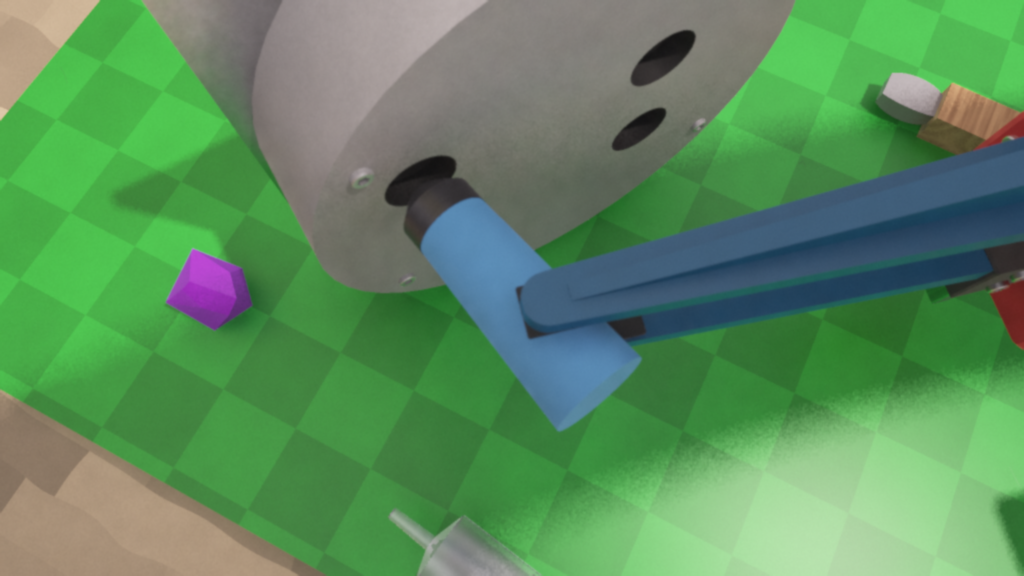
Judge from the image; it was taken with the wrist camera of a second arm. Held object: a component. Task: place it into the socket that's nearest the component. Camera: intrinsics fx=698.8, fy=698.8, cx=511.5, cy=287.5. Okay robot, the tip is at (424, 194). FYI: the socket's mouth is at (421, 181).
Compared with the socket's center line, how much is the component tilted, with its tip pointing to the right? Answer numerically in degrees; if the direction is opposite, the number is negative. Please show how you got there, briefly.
Tip at (424, 194)
50 mm back along its center line: (587, 380)
If it were straight, that would be at (550, 409)
The difference has a component of 45.9 px to the right
At about 5.49 px/mm, that's 45.9 / 5.49 = 8.4 mm
Its rear end leans asin(8.4 / 50) = 10° that way, so its tip points to the left
=> -10
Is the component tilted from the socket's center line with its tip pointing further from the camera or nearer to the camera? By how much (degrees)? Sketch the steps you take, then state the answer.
If it were straight, the component would be seen about 65° from end-on
It's seen about 61° from end-on
Its rear end leans 65 - 61 = 4° nearer to the camera, so its tip points further from the camera
=> Further, 4 degrees
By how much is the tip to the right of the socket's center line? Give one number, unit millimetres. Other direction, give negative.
-0.7
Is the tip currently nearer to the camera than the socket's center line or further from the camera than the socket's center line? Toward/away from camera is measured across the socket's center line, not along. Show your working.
Tip at (424, 194), socket at (421, 181)
Gap along the axis ≈ 6.6 mm
Pushed straight in, it lands at (409, 168)
Its miss has a component of 16.9 px nearer to the camera
Scale that way ≈ 2.2 px/mm
Offset = 16.9 / 2.2 = 7.7 mm
=> Nearer
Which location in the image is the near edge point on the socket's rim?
(411, 165)
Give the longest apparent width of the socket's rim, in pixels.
81 px
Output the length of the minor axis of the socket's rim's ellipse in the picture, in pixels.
36 px
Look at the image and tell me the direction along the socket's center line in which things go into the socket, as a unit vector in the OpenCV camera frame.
[-0.50, -0.83, 0.26]
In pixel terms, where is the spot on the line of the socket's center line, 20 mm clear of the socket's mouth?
(465, 257)
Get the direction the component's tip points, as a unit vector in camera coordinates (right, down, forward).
[-0.63, -0.71, 0.32]
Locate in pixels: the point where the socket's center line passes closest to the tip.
(435, 206)
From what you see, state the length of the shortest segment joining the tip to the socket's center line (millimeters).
7.7 mm
